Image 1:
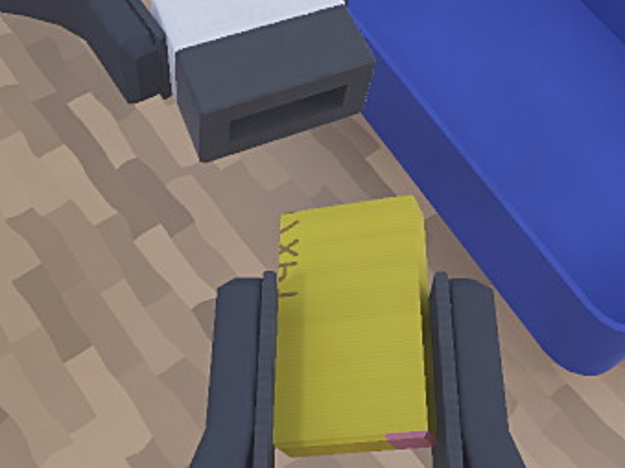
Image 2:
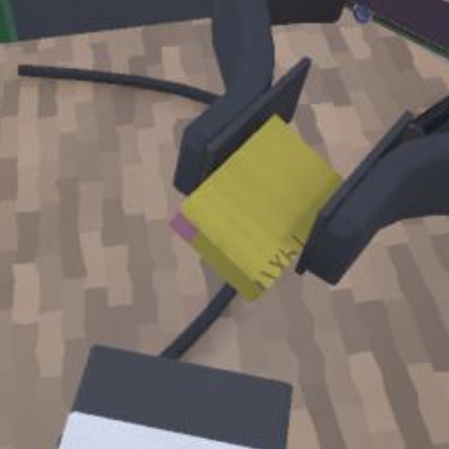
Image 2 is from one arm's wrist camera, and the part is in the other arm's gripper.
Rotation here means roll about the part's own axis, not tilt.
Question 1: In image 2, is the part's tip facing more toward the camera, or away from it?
Toward
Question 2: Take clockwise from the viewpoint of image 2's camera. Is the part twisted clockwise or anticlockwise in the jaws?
Clockwise
